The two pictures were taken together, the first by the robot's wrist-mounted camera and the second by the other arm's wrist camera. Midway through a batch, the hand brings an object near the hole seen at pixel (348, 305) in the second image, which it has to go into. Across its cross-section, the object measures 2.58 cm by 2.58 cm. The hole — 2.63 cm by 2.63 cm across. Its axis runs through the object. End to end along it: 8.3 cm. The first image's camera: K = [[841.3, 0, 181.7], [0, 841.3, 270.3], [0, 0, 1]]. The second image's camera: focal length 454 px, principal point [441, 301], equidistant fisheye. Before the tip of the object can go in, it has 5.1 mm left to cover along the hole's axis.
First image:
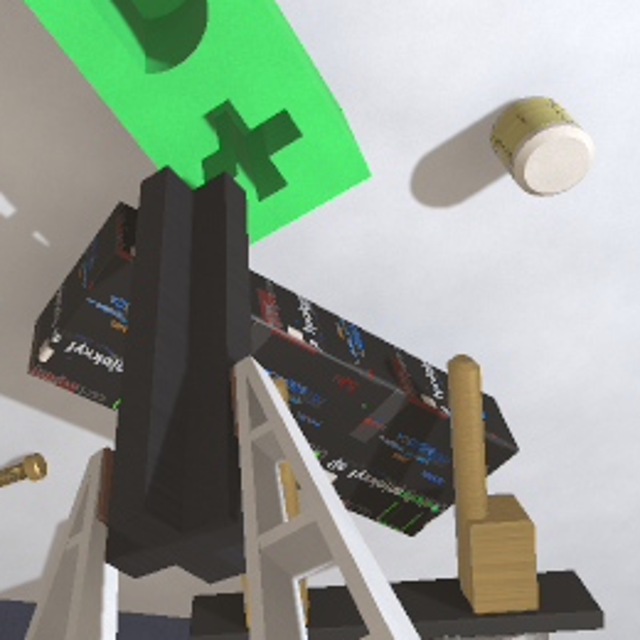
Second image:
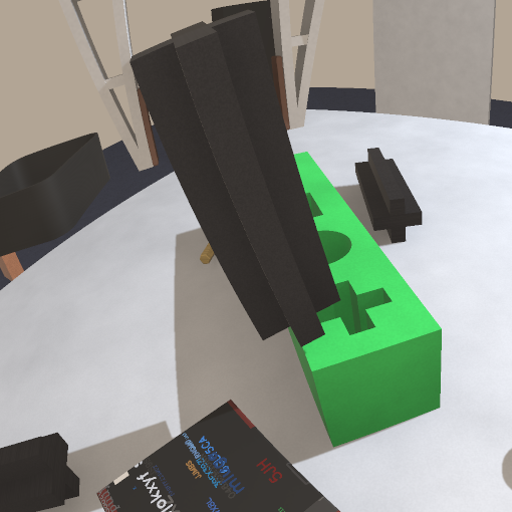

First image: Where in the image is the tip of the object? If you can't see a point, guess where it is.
[191, 207]

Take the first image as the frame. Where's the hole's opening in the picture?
[244, 152]

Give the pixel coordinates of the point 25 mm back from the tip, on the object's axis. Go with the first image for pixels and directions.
[188, 287]

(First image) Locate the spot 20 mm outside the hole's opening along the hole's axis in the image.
[253, 197]

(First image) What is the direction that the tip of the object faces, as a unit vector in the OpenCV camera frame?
[0.03, -0.72, 0.70]

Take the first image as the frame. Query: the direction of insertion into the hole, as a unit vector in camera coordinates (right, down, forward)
[-0.04, -0.58, 0.81]

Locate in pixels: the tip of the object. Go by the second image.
[297, 312]

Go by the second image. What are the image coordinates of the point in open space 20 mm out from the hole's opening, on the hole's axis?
[341, 251]

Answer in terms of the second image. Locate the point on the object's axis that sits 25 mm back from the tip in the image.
[269, 249]

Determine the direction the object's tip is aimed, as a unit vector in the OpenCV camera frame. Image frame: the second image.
[0.07, 0.67, 0.74]

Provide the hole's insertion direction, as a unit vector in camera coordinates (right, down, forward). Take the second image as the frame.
[-0.02, 0.78, 0.62]

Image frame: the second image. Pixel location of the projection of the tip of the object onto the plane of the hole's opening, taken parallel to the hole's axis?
[300, 325]

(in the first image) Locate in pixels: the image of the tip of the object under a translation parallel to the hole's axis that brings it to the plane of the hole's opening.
[189, 196]

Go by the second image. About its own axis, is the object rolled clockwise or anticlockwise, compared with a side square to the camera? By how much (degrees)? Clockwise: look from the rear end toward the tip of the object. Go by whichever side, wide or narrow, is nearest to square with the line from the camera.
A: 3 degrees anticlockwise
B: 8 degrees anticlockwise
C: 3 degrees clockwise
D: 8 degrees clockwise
A

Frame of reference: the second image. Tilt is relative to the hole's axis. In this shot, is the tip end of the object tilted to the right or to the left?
It's tilted to the right.

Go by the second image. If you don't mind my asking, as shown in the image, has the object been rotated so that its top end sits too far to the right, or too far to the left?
Its top end sits 8° too far to the left.

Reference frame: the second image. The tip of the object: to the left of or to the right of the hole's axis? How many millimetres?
16 mm left

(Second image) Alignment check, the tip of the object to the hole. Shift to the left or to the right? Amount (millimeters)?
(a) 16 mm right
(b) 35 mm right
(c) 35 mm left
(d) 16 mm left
a

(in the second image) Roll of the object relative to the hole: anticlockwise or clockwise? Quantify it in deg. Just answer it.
5 degrees anticlockwise

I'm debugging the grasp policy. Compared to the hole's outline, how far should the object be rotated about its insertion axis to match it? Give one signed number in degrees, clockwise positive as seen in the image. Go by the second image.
5°

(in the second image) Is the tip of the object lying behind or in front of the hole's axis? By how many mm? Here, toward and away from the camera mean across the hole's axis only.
5 mm in front

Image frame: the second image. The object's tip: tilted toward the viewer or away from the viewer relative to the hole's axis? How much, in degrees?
7 degrees away
